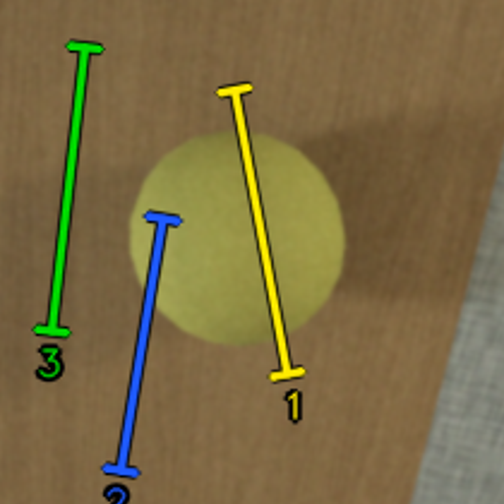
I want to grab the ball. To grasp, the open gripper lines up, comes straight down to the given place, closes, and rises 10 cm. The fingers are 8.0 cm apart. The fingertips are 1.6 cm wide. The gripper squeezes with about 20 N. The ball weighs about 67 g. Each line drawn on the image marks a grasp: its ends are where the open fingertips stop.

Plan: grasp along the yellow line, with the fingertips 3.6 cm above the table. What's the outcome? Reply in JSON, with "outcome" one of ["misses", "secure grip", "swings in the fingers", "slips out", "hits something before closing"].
{"outcome": "secure grip"}
